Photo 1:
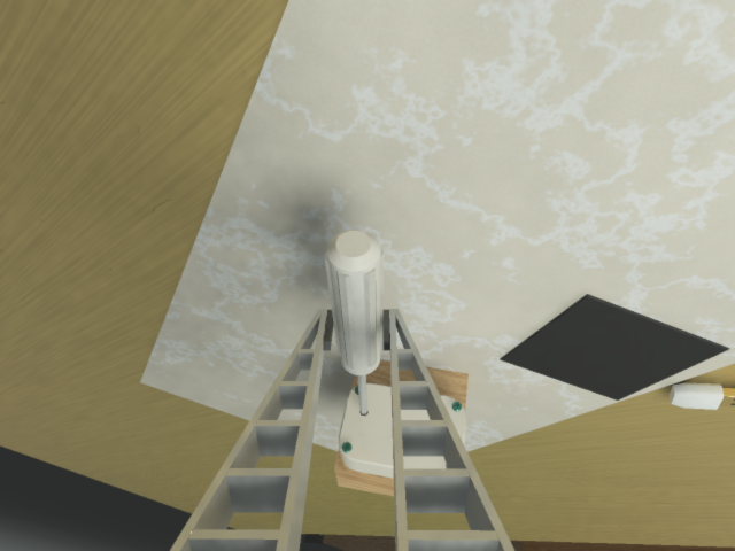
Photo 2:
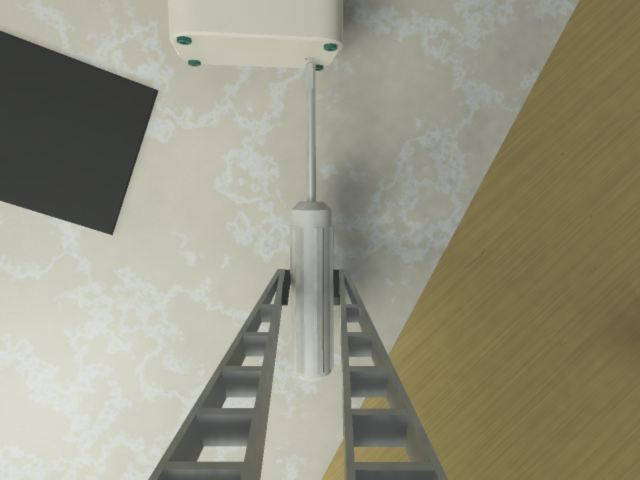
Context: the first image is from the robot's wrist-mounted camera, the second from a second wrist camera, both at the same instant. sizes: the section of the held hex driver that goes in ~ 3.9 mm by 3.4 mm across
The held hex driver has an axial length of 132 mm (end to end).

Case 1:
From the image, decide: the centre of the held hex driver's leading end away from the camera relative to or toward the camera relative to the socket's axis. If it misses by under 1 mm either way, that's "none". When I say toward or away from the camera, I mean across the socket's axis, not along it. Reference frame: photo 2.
none
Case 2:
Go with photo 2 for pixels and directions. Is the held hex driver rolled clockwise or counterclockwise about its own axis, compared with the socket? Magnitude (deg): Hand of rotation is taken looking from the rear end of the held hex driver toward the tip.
Unclear from this view: somewhere between 8° clockwise and 29° counterclockwise. A closer look or another angle would help.
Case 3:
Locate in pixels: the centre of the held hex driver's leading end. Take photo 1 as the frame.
x=363, y=410
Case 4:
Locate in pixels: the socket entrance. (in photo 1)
x=364, y=411
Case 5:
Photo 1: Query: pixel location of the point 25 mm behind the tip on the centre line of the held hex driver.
x=362, y=390
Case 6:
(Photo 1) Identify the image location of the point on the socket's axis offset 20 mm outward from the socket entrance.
x=363, y=395
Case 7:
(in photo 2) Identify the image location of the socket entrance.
x=310, y=58
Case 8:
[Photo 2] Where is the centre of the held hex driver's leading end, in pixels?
x=310, y=63
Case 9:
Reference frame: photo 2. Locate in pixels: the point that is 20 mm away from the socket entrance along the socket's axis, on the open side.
x=310, y=110
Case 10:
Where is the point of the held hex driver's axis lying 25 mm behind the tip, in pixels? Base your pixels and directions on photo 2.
x=310, y=127
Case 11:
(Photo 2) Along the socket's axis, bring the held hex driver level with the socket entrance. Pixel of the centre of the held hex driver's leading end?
x=310, y=58
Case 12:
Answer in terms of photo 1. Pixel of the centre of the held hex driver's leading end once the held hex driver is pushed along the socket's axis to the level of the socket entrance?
x=364, y=412
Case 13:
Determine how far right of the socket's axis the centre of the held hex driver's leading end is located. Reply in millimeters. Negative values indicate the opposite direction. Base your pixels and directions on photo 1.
0
